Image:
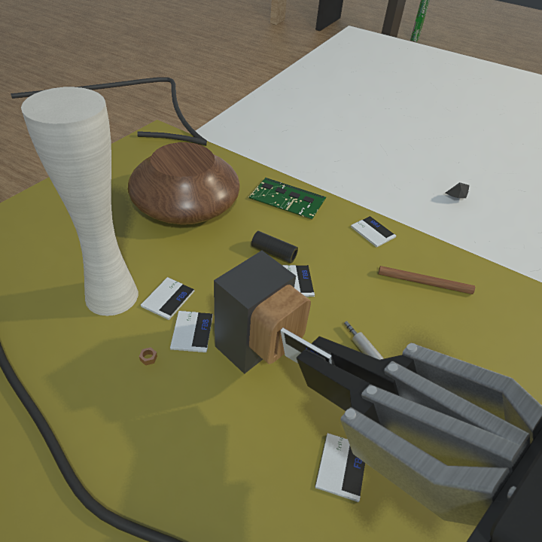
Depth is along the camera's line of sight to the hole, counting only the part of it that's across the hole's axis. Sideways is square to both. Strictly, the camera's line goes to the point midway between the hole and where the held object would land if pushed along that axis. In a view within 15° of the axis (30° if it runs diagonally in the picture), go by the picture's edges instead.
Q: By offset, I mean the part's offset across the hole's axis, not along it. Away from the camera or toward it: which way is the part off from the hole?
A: toward
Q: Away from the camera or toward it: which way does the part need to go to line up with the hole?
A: away
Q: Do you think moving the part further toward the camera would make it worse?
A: Yes
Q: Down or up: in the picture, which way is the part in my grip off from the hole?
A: up
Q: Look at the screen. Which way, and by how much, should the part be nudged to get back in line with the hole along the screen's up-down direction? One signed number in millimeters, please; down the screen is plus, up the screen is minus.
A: +3 mm
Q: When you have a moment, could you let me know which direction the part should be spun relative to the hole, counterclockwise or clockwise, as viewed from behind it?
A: Clockwise
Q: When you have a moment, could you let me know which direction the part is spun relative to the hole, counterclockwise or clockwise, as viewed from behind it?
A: Counterclockwise
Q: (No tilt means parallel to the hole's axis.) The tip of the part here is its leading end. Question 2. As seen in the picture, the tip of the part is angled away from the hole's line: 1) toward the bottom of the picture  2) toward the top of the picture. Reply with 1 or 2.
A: 1
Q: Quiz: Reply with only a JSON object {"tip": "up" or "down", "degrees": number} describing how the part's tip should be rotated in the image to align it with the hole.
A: {"tip": "up", "degrees": 9}
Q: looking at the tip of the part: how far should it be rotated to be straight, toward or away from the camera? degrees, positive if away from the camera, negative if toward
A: -5°
